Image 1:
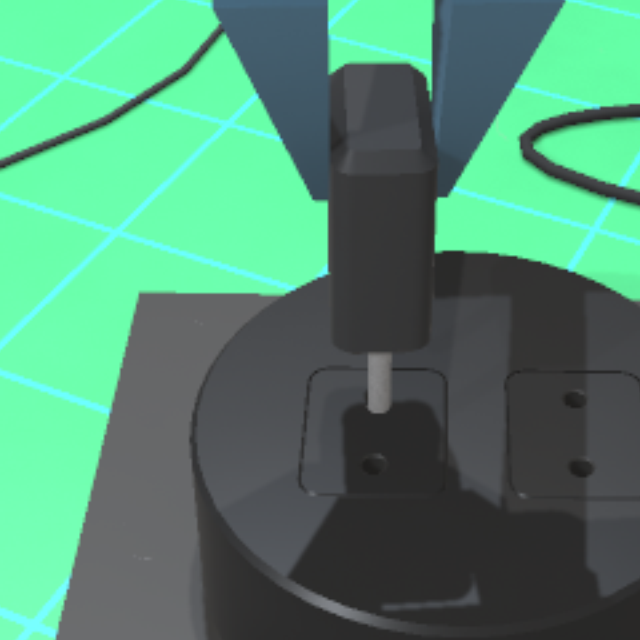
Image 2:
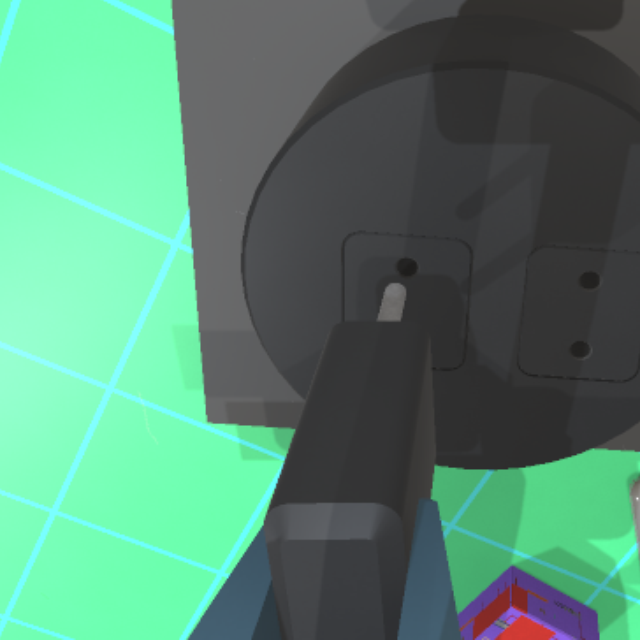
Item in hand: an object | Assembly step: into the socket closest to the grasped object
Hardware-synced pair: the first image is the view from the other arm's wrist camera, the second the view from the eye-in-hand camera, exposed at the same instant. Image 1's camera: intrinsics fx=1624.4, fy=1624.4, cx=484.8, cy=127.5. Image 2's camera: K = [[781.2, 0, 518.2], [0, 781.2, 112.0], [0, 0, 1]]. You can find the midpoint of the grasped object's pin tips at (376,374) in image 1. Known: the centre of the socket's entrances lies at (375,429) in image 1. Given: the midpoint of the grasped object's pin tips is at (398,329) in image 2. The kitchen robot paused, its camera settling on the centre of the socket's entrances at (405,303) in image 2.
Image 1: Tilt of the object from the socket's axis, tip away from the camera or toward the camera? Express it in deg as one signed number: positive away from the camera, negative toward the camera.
-1

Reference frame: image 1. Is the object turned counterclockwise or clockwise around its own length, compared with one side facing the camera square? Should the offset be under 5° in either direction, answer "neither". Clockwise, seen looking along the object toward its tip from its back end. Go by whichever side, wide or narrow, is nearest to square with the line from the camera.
neither

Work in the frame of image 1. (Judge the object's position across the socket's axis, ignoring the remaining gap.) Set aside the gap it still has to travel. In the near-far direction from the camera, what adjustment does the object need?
Move it nearer the camera.

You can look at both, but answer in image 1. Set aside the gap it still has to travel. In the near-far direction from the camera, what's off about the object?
It's too far from the camera.

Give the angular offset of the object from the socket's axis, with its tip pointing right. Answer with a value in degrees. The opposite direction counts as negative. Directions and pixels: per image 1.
-1

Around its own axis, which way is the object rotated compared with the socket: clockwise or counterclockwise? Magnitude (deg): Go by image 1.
Counterclockwise, 5°

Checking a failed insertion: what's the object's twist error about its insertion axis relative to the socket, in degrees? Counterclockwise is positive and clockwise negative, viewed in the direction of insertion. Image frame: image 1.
5°
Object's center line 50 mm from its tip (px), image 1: (380,164)
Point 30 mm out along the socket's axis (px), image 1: (375,315)
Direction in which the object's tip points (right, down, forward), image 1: [-0.05, 0.84, 0.55]
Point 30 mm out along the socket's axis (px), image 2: (384,398)
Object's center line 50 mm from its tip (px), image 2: (354,535)
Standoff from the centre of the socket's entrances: 12.4 mm
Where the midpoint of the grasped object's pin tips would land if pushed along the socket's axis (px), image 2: (406,294)
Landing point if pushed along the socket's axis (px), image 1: (376,420)
